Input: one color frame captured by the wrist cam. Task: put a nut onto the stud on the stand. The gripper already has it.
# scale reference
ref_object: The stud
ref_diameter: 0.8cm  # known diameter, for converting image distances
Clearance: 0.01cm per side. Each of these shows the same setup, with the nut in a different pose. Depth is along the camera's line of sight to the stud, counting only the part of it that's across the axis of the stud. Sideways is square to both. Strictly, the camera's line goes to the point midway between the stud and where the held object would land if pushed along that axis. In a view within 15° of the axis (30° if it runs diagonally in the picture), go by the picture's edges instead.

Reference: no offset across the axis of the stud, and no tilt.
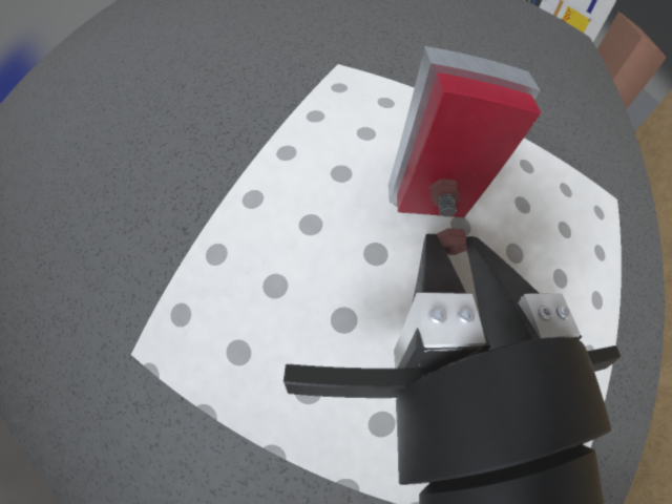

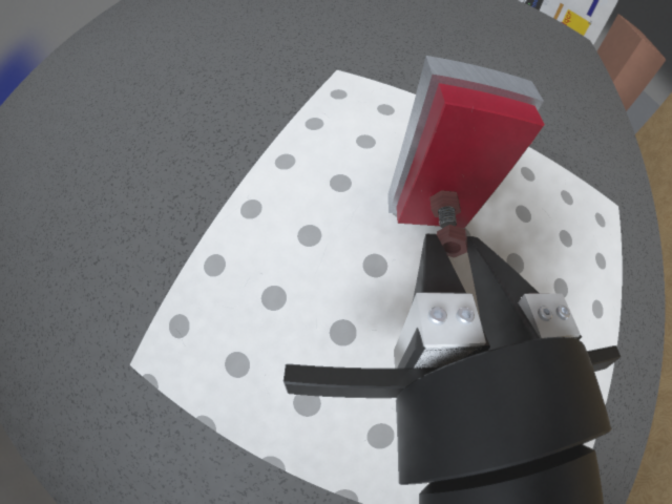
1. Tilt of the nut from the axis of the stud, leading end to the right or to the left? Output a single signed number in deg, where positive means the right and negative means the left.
9

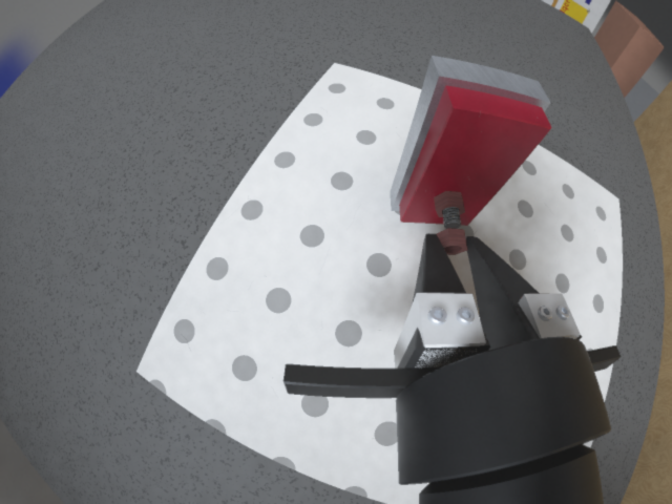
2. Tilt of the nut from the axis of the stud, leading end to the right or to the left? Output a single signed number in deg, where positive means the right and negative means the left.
0
